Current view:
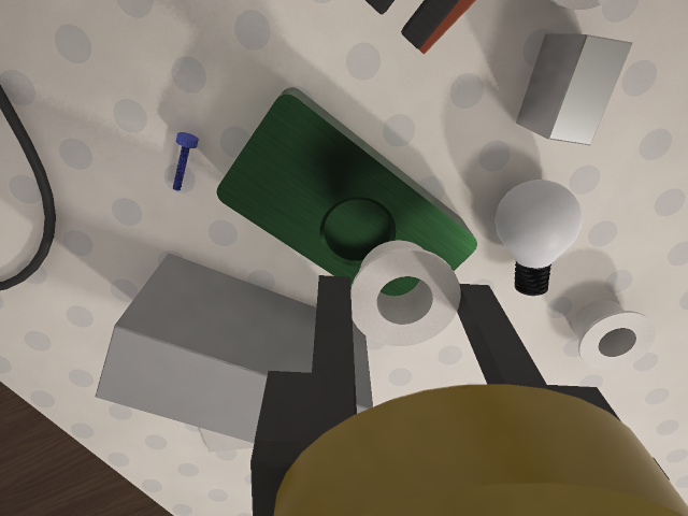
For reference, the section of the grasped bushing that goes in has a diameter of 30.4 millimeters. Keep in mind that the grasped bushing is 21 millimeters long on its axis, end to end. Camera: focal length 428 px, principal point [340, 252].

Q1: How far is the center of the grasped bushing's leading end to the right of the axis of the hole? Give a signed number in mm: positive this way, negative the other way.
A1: 13

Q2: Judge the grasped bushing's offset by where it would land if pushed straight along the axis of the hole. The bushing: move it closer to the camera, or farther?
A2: Closer

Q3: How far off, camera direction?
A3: 6 mm too far from the camera.

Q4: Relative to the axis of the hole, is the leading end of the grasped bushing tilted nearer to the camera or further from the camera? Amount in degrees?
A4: 1° further

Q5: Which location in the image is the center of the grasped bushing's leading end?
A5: [396, 274]

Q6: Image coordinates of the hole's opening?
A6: [357, 233]

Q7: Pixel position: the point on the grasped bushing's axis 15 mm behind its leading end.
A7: [402, 293]

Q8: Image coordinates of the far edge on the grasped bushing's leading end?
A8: [401, 304]

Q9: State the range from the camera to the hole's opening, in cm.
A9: 20.5 cm

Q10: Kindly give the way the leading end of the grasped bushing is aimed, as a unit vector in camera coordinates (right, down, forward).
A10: [-0.04, -0.43, 0.90]

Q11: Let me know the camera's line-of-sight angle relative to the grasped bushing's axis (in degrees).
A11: 30

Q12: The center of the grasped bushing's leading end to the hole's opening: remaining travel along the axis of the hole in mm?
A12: 34 mm

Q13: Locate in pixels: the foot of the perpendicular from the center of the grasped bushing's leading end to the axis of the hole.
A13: [362, 268]

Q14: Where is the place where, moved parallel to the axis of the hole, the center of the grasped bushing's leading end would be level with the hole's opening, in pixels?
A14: [387, 238]

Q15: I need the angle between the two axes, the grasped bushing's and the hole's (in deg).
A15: 2
